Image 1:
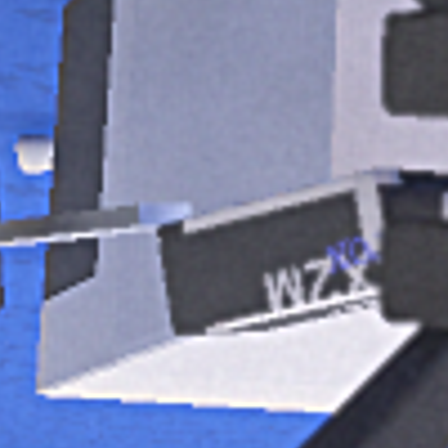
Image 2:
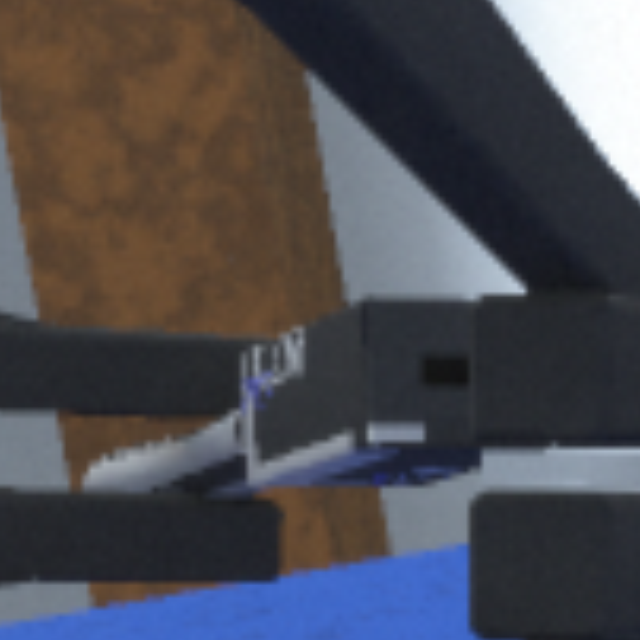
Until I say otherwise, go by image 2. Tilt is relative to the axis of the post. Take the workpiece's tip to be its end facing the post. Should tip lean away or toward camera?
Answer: away
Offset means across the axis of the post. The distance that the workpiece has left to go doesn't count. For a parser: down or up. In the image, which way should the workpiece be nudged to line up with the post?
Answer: down
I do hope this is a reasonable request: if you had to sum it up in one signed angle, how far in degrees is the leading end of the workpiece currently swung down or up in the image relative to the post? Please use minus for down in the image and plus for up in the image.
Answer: +8°
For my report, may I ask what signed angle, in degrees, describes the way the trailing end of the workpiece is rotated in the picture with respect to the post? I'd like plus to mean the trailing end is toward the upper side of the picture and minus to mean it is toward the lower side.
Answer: -8°
